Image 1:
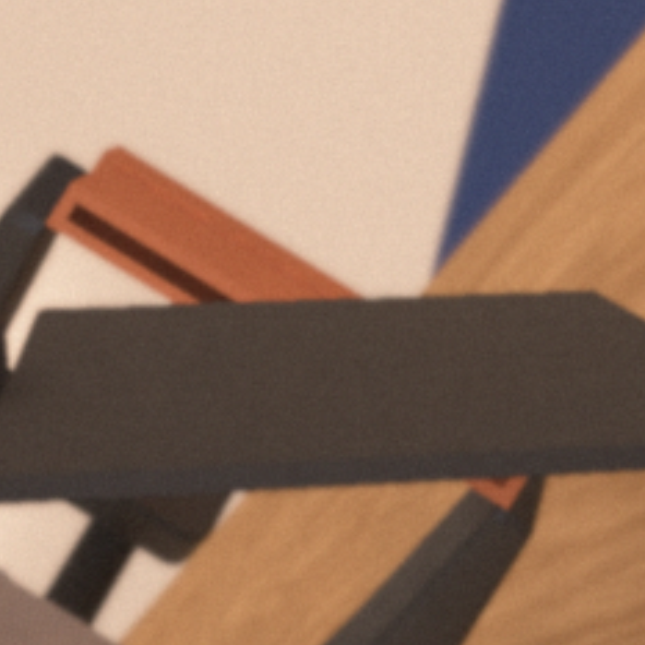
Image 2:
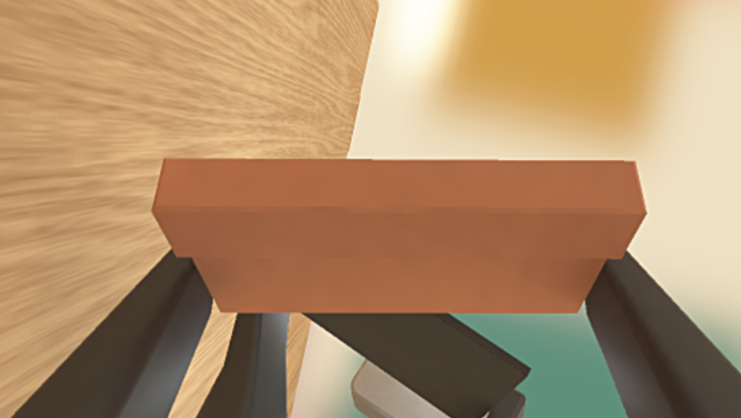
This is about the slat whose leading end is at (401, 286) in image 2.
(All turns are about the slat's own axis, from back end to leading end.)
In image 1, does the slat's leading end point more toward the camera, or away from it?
away
